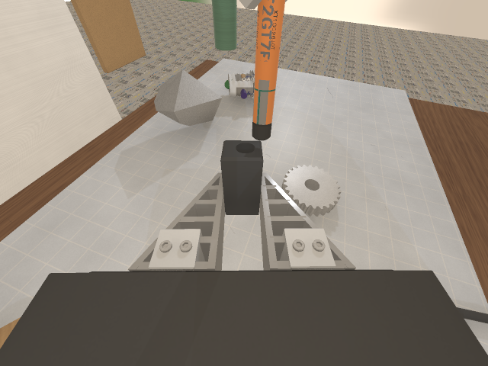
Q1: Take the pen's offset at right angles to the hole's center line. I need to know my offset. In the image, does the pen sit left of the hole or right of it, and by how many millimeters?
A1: Right of it, 7.6 mm

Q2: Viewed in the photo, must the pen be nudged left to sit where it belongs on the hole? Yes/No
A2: Yes

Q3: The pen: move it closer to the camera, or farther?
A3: Closer

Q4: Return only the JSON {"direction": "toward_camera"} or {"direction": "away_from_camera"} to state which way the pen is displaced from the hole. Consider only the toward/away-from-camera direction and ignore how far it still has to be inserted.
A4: {"direction": "away_from_camera"}

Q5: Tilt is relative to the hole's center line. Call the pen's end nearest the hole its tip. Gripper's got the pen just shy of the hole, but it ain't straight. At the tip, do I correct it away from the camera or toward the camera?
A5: Away

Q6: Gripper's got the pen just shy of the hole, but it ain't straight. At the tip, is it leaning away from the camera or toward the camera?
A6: Toward
